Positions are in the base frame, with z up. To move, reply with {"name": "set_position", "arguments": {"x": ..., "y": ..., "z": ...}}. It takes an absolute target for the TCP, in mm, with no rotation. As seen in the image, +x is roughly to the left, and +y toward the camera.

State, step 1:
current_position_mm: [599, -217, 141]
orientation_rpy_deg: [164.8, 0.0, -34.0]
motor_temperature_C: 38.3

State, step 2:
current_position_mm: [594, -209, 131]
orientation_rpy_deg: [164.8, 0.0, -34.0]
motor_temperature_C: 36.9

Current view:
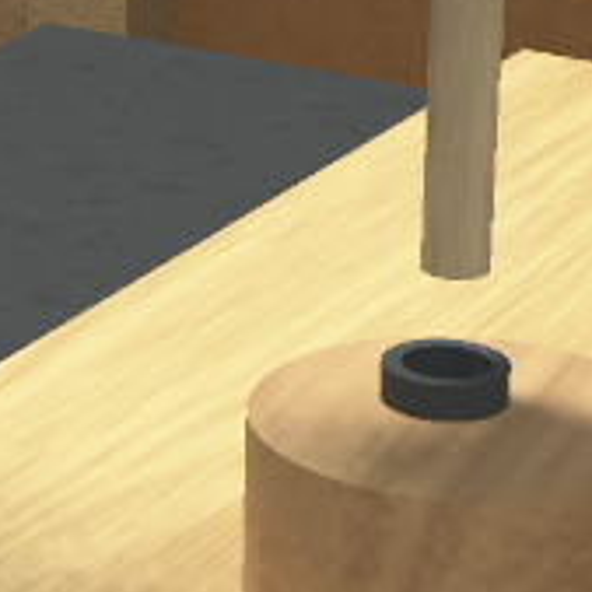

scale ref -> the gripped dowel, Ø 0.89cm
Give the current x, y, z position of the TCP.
[594, -209, 131]
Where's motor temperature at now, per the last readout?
36.9 C
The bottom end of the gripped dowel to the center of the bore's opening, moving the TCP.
{"name": "set_position", "arguments": {"x": 594, "y": -208, "z": 119}}
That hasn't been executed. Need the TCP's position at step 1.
[599, -217, 141]
